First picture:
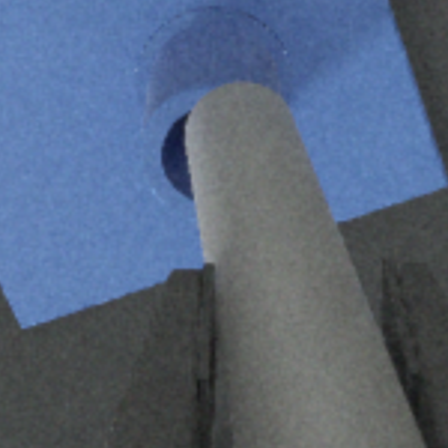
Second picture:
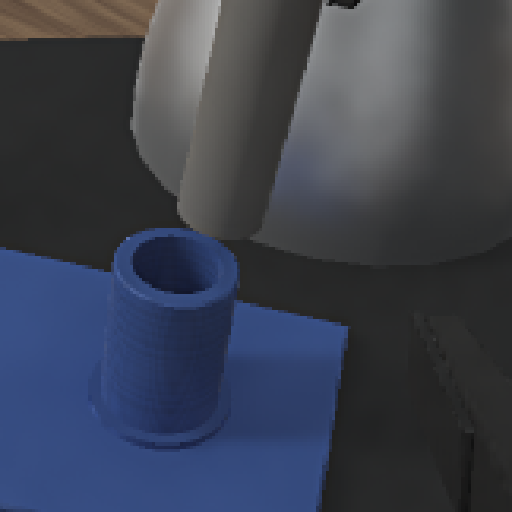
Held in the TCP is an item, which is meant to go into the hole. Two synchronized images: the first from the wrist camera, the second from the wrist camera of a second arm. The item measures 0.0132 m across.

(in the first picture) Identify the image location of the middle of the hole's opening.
[215, 155]
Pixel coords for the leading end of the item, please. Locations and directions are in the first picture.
[240, 134]
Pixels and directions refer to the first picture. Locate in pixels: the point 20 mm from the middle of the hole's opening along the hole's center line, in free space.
[217, 228]
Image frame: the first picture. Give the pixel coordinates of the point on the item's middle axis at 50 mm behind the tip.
[307, 376]
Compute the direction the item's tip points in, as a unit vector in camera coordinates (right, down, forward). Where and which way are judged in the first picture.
[-0.11, -0.35, 0.93]
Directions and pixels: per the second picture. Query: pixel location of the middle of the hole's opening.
[177, 264]
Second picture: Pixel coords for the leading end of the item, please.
[220, 211]
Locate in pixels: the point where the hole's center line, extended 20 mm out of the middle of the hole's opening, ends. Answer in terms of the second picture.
[191, 153]
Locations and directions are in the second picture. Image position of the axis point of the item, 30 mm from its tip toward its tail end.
[262, 41]
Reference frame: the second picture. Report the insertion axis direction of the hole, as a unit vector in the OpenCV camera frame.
[-0.08, 0.84, 0.54]
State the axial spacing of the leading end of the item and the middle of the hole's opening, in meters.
0.008 m
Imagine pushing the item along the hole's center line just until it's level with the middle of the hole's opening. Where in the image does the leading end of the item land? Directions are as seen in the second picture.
[214, 252]
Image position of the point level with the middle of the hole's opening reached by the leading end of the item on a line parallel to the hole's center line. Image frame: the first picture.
[238, 110]
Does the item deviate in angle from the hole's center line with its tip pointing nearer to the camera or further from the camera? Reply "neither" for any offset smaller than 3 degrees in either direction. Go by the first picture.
neither
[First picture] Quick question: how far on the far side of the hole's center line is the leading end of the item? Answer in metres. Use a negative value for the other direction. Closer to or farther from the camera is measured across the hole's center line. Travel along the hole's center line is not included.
-0.006
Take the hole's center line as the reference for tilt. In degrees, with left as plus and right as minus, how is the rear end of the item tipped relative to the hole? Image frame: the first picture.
-4.5°
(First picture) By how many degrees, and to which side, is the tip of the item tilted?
4.5° to the left
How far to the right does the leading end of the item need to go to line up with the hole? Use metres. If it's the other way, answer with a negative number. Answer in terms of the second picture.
-0.005
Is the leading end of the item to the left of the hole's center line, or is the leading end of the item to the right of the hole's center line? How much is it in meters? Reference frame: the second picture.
Right, 0.005 m
